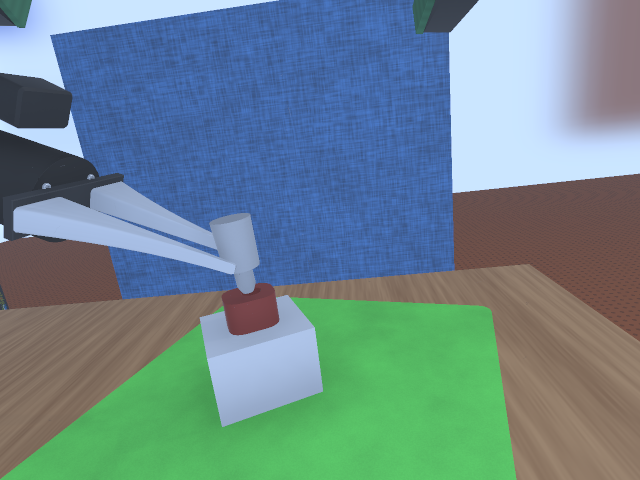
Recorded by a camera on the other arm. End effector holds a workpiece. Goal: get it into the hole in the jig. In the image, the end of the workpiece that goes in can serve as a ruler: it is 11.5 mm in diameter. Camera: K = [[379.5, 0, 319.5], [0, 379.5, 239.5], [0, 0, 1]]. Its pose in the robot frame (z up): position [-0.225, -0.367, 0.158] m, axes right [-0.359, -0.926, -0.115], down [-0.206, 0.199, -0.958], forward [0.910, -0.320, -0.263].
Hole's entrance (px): [250, 291]
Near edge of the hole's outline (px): [251, 294]
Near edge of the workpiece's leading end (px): [248, 293]
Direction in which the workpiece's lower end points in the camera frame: [0.18, 0.94, 0.28]
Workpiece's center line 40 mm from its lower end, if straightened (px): [237, 228]
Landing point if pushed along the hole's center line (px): [249, 297]

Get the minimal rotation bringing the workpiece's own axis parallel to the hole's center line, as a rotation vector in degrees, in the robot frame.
[4, 0, 0]

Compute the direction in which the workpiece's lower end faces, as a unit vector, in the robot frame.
[0.00, -0.07, -1.00]

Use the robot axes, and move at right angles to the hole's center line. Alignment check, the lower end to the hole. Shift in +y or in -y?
-y

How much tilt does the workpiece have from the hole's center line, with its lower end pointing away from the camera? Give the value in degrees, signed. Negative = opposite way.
0

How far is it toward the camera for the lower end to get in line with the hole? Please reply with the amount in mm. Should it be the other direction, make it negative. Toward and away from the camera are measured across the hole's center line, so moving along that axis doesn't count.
-10

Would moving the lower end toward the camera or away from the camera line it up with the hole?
Away

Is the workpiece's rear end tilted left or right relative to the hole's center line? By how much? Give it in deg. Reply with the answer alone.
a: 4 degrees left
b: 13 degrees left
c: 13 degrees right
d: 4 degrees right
a

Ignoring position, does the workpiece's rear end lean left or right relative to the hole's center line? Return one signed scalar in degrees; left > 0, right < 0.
4
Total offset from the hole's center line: 10 mm
